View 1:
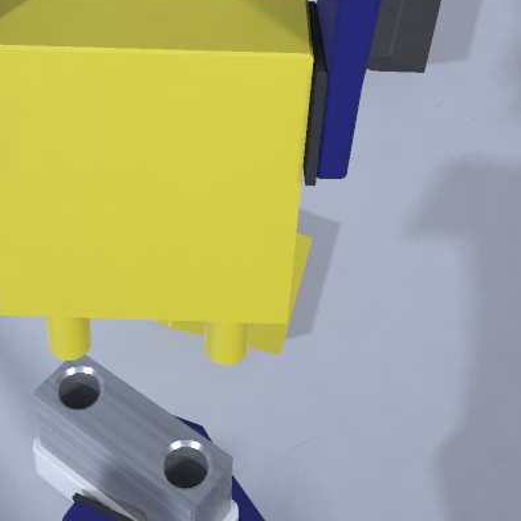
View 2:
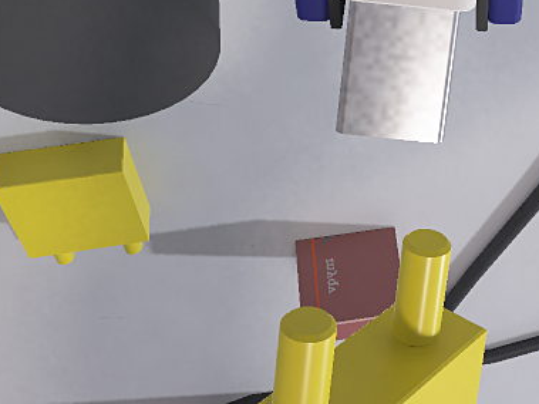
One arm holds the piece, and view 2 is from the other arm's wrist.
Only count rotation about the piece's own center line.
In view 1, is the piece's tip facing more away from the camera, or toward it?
away
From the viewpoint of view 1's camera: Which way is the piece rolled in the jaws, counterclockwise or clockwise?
clockwise
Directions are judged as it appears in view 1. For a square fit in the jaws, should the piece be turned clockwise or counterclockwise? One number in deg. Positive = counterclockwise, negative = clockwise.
+2
